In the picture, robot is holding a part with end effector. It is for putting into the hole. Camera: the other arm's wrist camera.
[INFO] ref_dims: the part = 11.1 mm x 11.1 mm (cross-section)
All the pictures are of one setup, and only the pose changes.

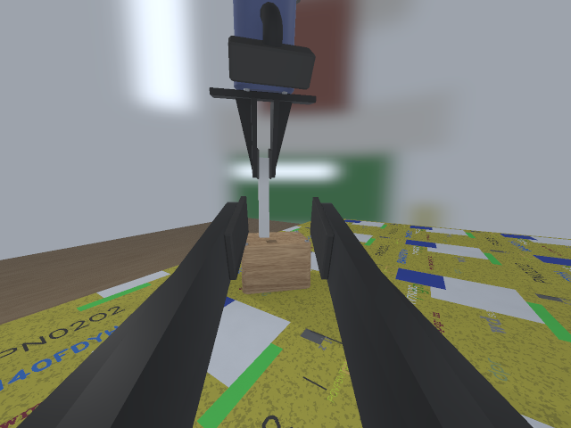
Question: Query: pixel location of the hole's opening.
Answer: [271, 241]
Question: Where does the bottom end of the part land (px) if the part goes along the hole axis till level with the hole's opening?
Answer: [264, 242]
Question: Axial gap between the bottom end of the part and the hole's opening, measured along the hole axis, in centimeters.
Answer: 0.71 cm

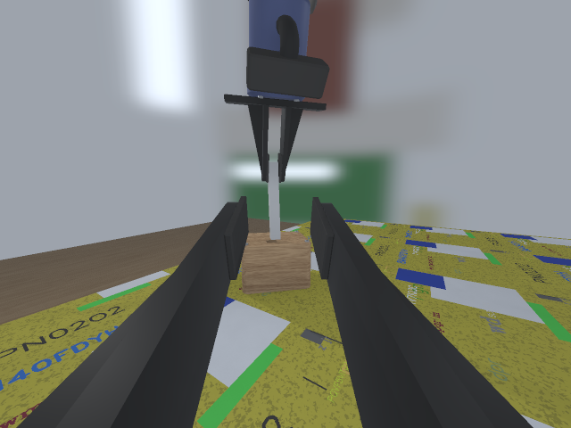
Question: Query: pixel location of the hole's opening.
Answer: [271, 241]
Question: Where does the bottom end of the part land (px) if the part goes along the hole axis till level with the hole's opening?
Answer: [275, 241]
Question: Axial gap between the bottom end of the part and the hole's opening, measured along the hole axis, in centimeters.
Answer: 0.32 cm

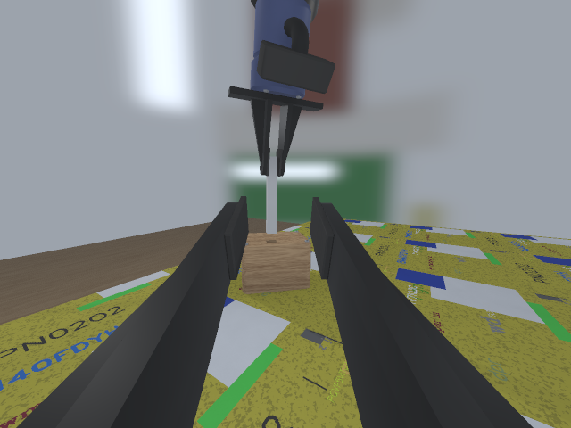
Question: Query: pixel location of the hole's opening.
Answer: [271, 241]
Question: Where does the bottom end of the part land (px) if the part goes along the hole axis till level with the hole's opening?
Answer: [271, 240]
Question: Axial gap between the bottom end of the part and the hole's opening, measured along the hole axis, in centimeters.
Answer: 0.99 cm
